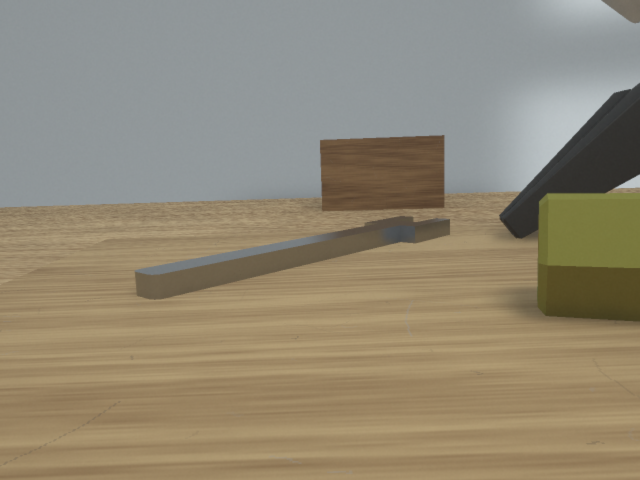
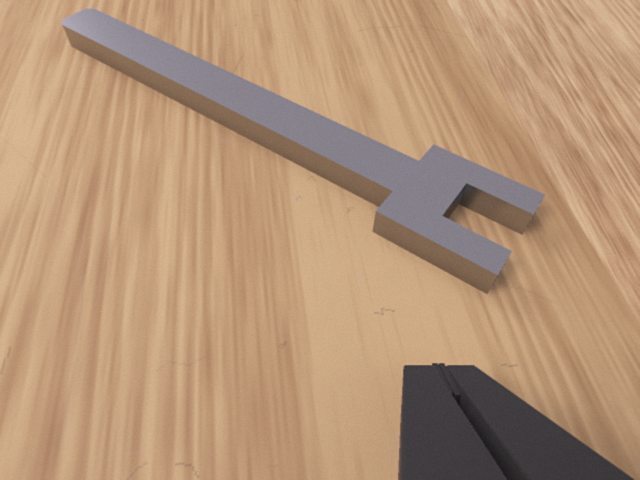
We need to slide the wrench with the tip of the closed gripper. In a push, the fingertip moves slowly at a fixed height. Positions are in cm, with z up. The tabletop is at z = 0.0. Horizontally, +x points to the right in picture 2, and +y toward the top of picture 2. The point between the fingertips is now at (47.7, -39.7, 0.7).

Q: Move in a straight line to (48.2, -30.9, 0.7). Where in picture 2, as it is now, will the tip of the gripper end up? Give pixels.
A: (415, 171)

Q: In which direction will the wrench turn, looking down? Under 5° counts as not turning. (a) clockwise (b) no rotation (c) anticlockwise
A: c

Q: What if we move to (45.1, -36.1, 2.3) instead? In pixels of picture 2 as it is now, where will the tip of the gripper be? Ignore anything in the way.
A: (343, 256)

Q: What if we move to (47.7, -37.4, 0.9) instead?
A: (425, 316)

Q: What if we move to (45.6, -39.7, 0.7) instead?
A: (361, 390)

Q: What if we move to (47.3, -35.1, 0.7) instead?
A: (403, 259)
